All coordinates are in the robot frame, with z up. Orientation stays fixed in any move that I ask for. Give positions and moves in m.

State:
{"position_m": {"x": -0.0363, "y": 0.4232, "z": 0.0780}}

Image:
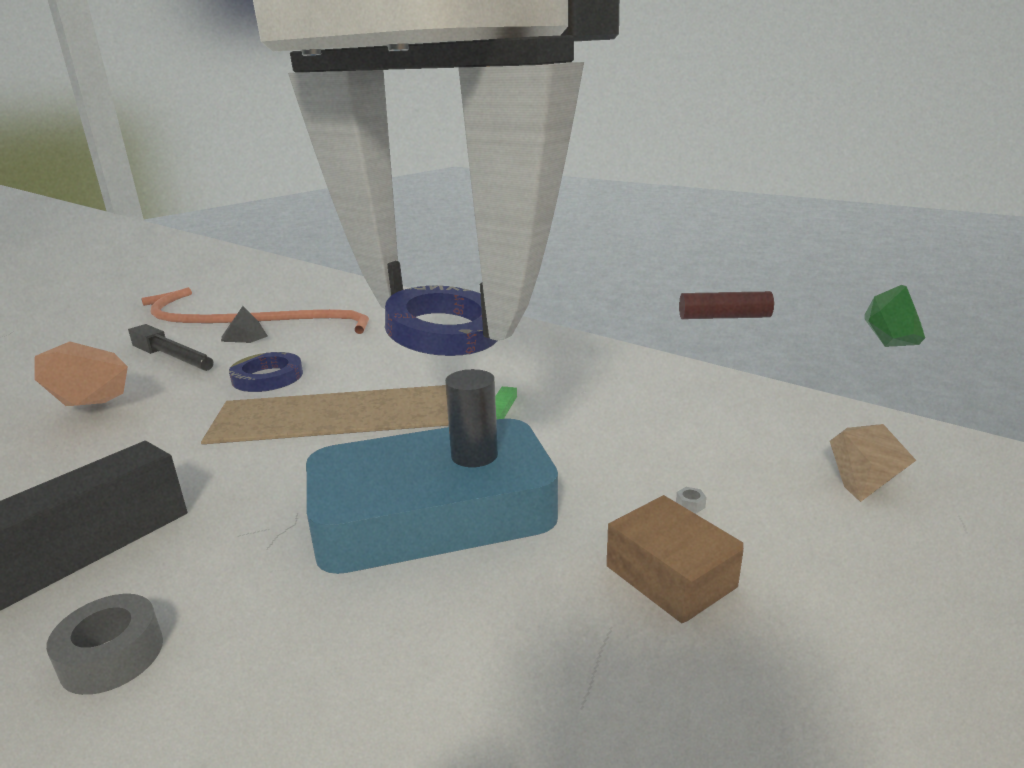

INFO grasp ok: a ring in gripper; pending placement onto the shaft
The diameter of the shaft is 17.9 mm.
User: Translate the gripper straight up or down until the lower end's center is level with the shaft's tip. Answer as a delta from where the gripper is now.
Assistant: {"x": 0.0000, "y": 0.0000, "z": -0.0232}

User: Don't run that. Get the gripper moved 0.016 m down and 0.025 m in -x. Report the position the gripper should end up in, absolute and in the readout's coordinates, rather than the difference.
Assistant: {"x": -0.0613, "y": 0.4232, "z": 0.0620}
